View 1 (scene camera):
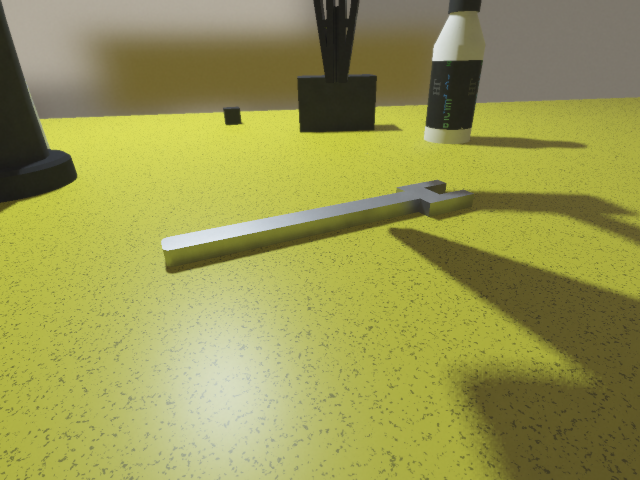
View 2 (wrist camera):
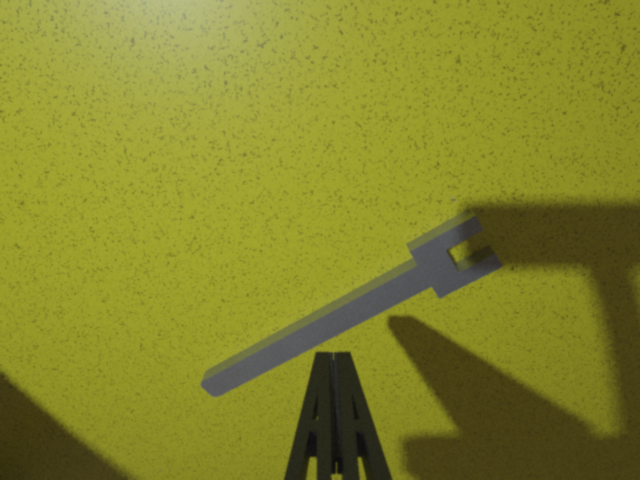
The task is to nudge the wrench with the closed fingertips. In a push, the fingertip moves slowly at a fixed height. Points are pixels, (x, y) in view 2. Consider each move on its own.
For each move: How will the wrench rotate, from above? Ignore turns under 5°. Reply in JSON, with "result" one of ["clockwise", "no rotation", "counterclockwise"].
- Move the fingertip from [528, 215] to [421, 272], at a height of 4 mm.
{"result": "no rotation"}
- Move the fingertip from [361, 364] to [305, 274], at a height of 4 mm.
{"result": "clockwise"}
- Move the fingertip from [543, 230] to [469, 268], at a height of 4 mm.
{"result": "no rotation"}
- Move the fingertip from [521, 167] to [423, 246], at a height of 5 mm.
{"result": "no rotation"}
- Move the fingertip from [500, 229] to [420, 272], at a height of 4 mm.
{"result": "no rotation"}
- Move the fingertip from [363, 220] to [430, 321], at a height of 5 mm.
{"result": "clockwise"}
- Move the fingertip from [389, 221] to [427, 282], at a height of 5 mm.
{"result": "clockwise"}
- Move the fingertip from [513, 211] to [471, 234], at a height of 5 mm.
{"result": "no rotation"}
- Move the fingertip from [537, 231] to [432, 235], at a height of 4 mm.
{"result": "counterclockwise"}
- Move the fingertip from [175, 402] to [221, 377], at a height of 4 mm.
{"result": "no rotation"}
